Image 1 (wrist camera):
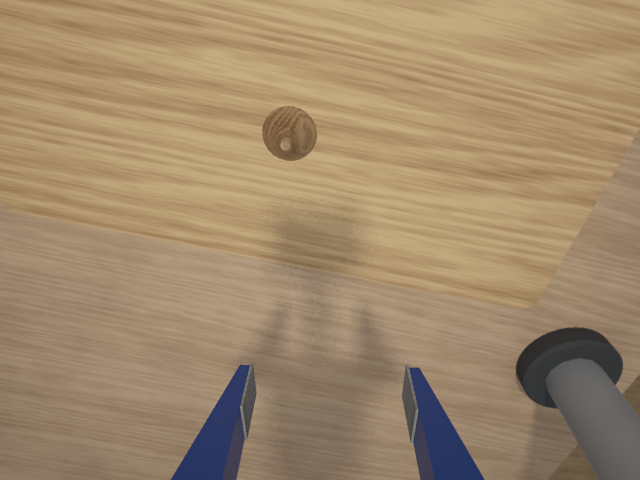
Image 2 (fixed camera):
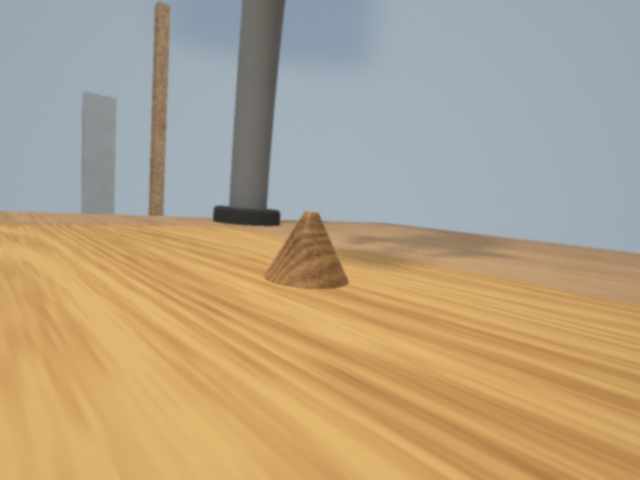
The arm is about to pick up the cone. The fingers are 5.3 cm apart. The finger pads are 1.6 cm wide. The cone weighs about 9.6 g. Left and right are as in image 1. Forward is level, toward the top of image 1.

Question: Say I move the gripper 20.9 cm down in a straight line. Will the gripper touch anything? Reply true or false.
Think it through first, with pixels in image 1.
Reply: Path of the gripper's tip: (329, 379) to (330, 179)
Height above the table: 19.5 cm to -1.4 cm
After 19.6 cm, a finger hits the table at (296, 175).
Answer: true
